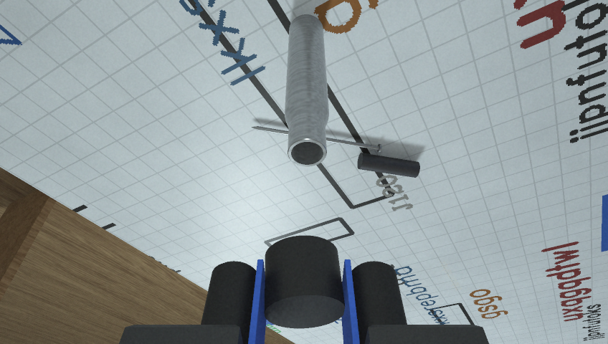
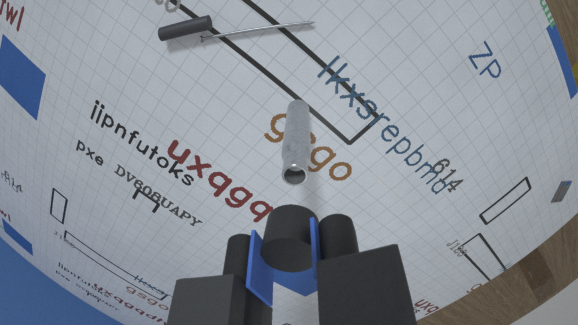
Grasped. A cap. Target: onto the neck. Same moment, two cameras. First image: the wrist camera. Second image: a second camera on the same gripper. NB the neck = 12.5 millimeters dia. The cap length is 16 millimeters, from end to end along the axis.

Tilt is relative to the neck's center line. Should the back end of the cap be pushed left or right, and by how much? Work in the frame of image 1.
Left, 3°
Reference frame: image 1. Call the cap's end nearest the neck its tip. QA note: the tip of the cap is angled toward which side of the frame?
Left
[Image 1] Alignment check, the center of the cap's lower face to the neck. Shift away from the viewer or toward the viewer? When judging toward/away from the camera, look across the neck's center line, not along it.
Toward
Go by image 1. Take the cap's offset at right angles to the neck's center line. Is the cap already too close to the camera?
No
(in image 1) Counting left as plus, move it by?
-1.7 mm
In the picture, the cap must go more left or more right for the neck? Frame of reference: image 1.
More right
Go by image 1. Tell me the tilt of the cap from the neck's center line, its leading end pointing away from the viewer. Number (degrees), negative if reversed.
0
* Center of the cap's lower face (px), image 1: [301, 254]
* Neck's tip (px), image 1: [307, 153]
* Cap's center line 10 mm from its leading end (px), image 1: [303, 290]
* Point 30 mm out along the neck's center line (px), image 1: [307, 233]
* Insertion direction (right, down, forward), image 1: [0.00, -0.74, 0.68]
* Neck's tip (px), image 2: [294, 175]
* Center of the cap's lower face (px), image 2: [293, 222]
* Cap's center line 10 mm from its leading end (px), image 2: [290, 243]
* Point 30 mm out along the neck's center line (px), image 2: [292, 221]
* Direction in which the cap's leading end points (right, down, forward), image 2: [0.10, -0.56, 0.83]
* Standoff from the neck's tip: 34.5 mm
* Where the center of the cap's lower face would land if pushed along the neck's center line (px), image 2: [295, 169]
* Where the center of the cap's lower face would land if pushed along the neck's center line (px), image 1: [301, 161]
